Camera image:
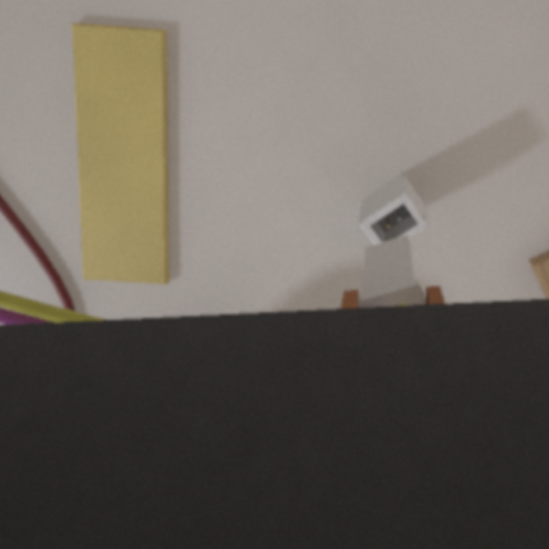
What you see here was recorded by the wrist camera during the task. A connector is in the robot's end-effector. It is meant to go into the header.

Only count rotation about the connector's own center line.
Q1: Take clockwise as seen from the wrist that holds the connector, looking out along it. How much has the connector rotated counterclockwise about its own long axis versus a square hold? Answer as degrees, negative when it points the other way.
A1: 14.5
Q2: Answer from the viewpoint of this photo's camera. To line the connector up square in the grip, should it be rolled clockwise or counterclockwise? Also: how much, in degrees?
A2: 14.5° clockwise
